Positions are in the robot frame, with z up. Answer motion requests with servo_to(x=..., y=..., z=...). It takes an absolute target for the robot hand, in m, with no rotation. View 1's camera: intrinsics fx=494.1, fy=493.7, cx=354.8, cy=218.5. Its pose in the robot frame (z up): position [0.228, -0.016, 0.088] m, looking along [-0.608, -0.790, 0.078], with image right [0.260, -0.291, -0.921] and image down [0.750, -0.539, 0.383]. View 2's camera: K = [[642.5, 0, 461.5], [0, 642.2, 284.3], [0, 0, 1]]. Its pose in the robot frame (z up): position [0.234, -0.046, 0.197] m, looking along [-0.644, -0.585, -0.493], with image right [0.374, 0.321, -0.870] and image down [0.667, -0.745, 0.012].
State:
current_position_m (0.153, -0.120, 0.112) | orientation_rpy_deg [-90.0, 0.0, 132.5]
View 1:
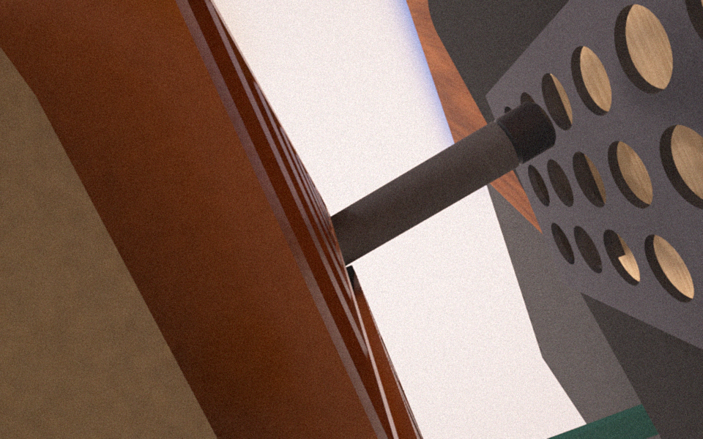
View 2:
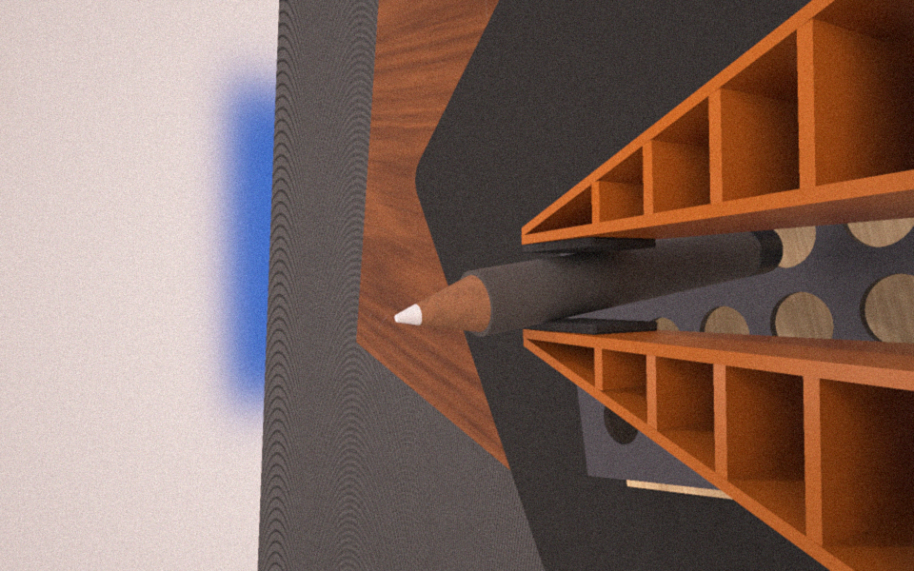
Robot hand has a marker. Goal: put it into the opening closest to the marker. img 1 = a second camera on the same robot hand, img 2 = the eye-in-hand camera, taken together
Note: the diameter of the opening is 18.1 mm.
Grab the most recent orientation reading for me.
[-90.0, 0.0, 132.5]

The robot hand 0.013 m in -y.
servo_to(x=0.153, y=-0.133, z=0.112)

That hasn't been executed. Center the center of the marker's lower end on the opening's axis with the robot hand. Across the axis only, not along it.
servo_to(x=0.147, y=-0.120, z=0.112)
